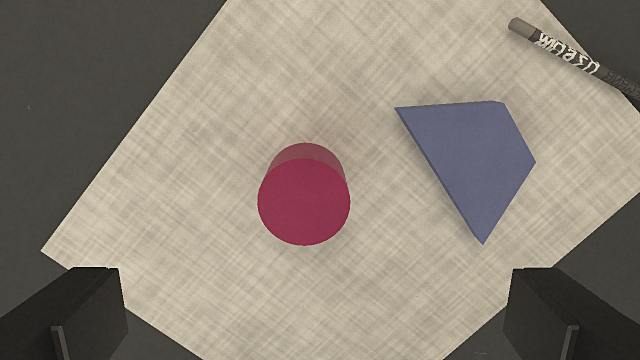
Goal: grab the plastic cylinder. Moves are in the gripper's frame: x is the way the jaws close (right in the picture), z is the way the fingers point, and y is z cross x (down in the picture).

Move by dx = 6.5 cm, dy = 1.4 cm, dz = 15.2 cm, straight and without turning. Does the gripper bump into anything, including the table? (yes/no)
yes

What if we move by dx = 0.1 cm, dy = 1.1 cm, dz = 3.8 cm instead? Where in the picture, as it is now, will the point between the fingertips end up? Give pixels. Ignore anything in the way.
[320, 261]

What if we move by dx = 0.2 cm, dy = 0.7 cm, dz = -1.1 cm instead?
[327, 358]

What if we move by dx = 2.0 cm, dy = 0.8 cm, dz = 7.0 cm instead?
[366, 216]
